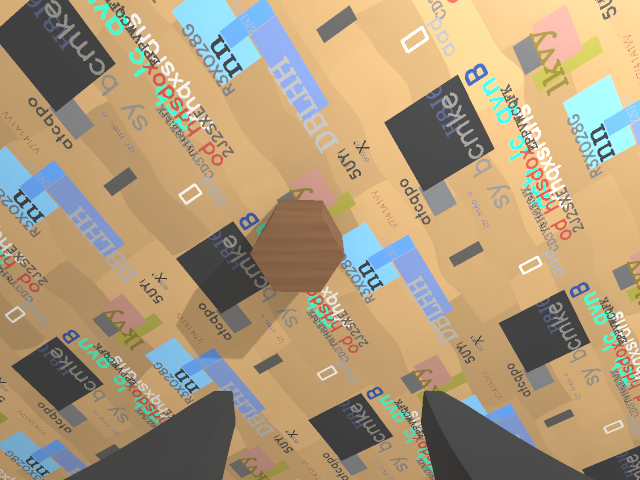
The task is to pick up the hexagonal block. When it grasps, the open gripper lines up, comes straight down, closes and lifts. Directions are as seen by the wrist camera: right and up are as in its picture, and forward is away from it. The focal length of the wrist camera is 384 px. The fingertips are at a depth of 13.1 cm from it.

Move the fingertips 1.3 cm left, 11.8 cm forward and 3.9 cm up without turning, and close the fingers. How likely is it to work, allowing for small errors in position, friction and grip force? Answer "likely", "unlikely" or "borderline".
borderline
